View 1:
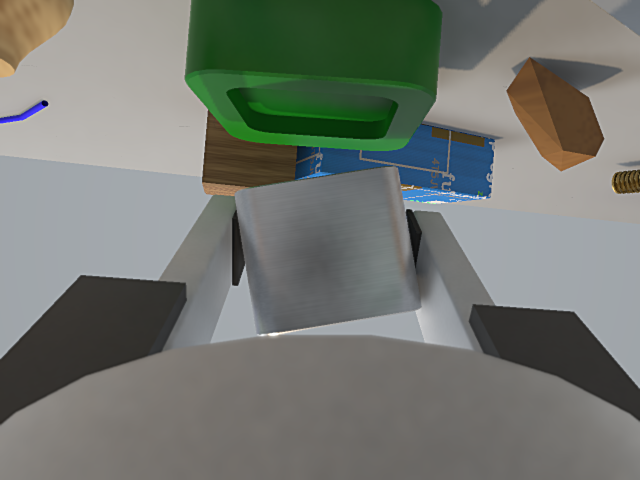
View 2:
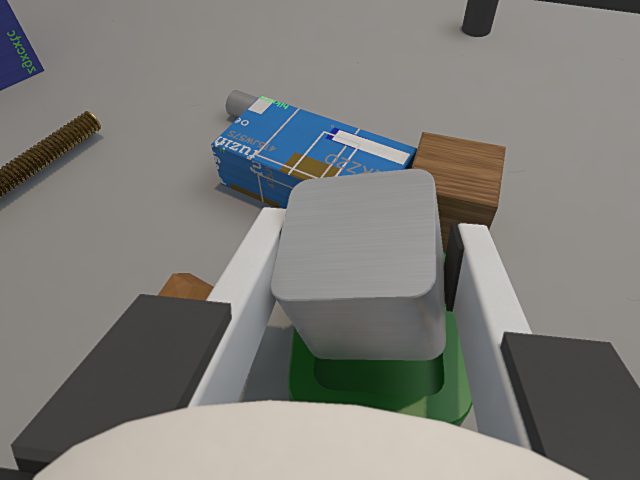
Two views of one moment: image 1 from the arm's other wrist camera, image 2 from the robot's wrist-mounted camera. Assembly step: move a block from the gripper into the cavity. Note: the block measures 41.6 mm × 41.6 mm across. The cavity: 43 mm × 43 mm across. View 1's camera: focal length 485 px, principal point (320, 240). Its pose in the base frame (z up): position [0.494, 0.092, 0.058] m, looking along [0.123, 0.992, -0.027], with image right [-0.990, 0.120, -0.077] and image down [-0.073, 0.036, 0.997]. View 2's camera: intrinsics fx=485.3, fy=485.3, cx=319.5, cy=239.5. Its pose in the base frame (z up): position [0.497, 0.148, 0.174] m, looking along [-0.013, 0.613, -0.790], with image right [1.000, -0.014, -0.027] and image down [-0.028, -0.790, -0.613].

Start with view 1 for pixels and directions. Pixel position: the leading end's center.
(315, 189)
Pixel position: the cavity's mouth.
(314, 117)
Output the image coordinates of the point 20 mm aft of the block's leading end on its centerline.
(326, 259)
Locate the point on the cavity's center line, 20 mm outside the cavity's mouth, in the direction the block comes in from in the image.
(308, 188)
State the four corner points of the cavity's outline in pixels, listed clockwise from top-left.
(220, 85), (402, 98), (383, 140), (251, 131)
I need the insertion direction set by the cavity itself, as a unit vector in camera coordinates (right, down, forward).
[0.08, -1.00, 0.03]
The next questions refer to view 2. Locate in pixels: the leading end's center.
(377, 298)
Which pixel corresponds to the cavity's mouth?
(378, 332)
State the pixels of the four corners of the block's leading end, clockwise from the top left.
(323, 248), (443, 242), (446, 361), (306, 359)
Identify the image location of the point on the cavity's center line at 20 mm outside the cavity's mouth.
(383, 303)
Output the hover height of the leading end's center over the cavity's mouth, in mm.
19.9
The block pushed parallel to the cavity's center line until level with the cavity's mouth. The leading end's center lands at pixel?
(373, 327)
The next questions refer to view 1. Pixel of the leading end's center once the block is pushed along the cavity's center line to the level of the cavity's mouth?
(320, 119)
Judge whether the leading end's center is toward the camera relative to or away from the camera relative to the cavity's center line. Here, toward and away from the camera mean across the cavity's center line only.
Away
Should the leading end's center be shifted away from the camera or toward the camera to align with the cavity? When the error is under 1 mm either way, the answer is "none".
Toward
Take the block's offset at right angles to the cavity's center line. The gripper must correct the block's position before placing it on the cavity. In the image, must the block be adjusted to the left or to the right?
To the left
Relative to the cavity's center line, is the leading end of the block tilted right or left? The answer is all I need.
Left
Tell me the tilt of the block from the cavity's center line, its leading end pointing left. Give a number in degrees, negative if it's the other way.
13.6
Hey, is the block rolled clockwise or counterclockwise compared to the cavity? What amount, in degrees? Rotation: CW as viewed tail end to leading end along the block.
3.1 degrees clockwise
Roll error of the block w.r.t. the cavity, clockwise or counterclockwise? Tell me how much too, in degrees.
3.1 degrees clockwise
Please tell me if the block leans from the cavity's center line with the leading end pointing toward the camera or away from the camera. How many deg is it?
1.5 degrees away
